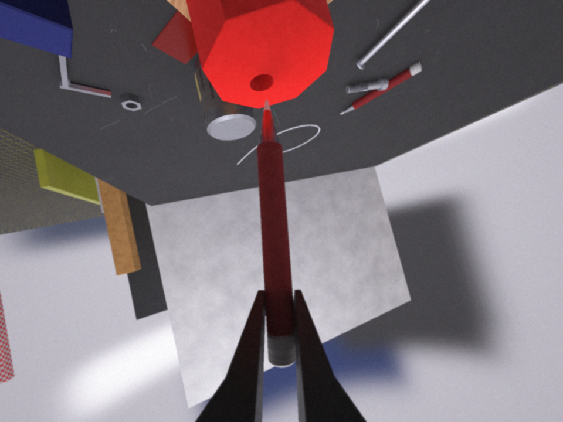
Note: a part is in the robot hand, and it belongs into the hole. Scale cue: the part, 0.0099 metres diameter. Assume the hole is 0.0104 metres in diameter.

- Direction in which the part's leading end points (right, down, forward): [-0.07, -0.99, 0.15]
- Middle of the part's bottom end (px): [266, 100]
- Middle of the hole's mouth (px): [261, 83]
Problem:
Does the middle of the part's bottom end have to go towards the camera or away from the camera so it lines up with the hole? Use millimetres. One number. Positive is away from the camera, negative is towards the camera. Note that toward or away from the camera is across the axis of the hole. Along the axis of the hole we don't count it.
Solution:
3.5
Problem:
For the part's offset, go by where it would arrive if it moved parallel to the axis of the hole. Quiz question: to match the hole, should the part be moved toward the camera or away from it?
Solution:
Away from it
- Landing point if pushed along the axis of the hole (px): [260, 77]
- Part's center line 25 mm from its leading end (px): [270, 159]
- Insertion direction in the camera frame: [-0.24, -0.97, 0.05]
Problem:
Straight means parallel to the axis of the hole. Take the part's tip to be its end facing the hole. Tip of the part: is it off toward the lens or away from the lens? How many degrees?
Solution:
Away from the lens, 6°
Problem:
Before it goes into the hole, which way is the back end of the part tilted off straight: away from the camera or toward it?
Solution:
The back end is tilted 6° toward the camera.
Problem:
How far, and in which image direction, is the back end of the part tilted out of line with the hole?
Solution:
9° to the left
